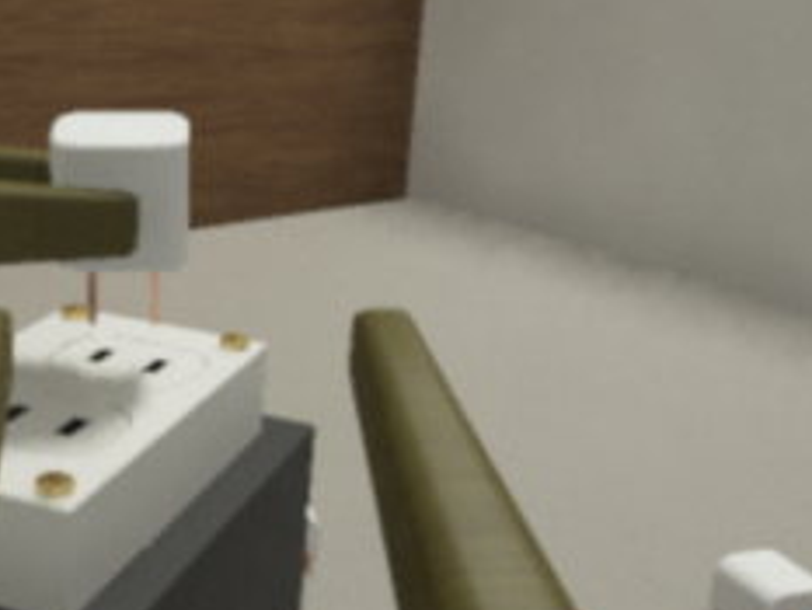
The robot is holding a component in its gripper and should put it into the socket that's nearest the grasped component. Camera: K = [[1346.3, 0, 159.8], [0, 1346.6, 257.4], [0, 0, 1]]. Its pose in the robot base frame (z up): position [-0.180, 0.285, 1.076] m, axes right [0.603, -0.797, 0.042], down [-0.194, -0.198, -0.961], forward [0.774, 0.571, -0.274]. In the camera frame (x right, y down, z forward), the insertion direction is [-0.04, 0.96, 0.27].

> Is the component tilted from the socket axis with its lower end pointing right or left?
right
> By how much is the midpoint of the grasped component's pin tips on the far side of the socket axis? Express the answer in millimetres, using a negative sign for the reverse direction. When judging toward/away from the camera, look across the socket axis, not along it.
-1.9
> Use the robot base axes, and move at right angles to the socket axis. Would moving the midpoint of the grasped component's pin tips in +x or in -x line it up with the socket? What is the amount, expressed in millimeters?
2.2 mm +x
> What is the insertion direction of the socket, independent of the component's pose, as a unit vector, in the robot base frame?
[0.00, 0.00, -1.00]
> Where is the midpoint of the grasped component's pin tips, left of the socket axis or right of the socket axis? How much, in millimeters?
1.0 mm left
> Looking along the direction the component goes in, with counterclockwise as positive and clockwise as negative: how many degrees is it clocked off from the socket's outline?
23°
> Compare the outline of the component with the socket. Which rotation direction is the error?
Counterclockwise
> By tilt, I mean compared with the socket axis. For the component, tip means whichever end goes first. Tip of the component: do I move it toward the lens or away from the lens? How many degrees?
Toward the lens, 7°
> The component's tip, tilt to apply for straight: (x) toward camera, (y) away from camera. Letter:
x
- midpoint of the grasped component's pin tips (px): (124, 320)
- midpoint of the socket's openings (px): (127, 360)
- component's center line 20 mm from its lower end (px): (122, 230)
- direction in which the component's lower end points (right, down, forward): [0.01, 0.92, 0.40]
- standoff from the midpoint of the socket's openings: 9.4 mm
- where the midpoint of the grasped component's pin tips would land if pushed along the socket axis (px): (122, 363)
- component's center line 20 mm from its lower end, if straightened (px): (127, 226)
